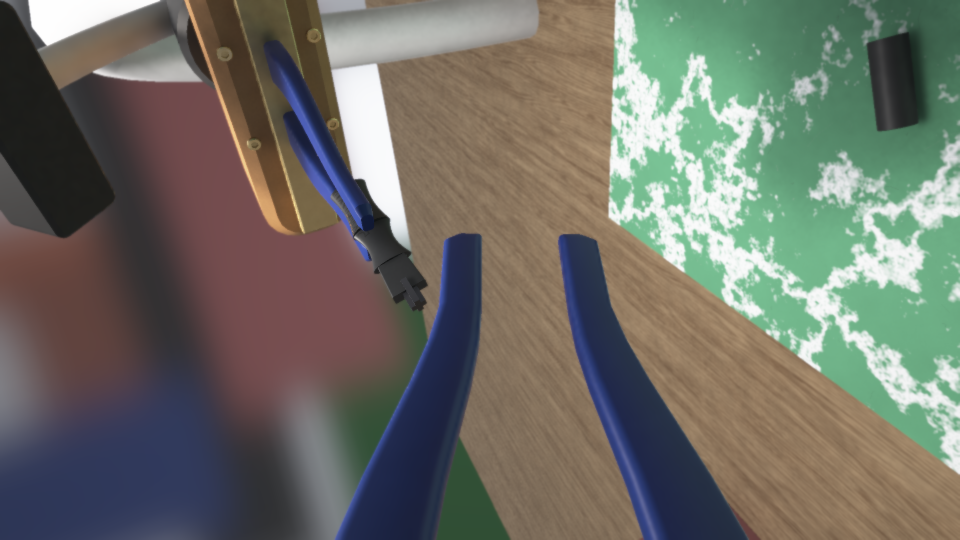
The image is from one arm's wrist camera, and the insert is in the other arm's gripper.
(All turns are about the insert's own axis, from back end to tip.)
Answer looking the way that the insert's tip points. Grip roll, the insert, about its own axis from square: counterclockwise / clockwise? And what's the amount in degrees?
14° clockwise
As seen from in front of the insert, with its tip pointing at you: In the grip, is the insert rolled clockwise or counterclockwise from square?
counterclockwise
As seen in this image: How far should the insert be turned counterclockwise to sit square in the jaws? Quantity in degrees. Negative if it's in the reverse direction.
-14
